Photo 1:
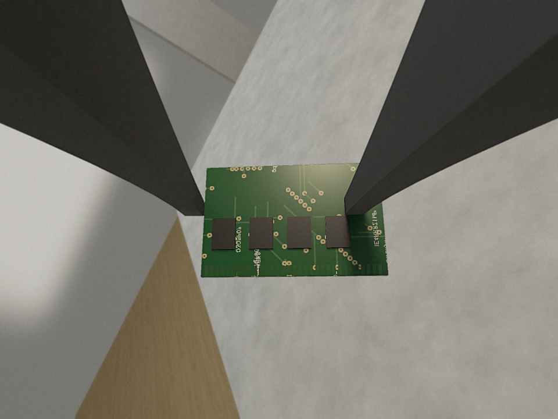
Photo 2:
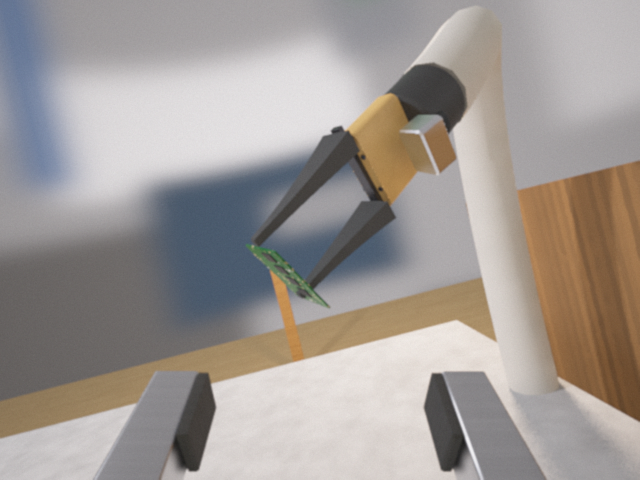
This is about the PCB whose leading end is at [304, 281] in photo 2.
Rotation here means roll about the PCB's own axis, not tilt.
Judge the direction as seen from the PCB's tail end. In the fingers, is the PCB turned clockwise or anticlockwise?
Clockwise
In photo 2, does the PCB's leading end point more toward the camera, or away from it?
Toward
